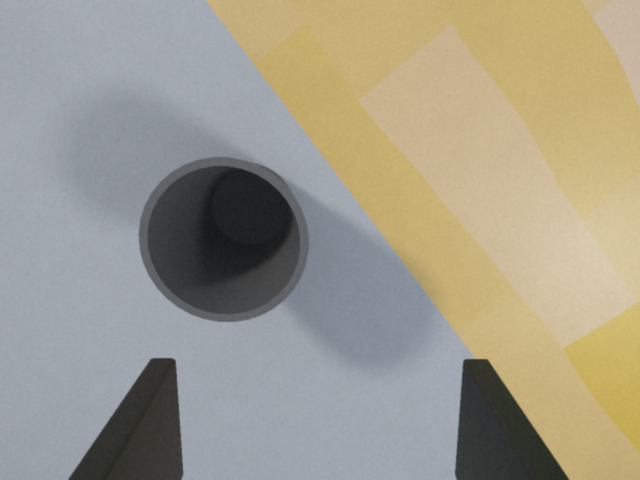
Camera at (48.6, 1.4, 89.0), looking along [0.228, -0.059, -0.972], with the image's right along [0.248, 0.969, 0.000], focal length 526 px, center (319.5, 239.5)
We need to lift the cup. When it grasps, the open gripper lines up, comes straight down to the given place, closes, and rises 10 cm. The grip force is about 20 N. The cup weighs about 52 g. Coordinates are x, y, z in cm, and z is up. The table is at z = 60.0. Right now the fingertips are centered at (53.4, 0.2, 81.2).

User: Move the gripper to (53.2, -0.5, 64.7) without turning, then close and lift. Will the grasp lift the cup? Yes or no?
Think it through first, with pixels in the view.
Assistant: Open fingertips: (256, 219) and (353, 219)
Their height above the table: 4.7 cm
Way in: clear.
The fingers overlap it by 3.7 cm from their tips.
Width at the pads: 1.0 cm
Once gripped, the pads press on it about 15° from head-on.
Weight: about 52 g
Center of mass: (239, 221), 3.0 cm horizontally from the middle of where it's gripped
The pads can hold that.
Answer: Yes

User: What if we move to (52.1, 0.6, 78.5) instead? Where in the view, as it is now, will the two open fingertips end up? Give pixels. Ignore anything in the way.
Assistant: (212, 284) and (430, 284)

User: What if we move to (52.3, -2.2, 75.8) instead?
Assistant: (133, 284) and (306, 284)

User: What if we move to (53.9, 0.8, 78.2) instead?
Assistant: (247, 352) and (454, 353)
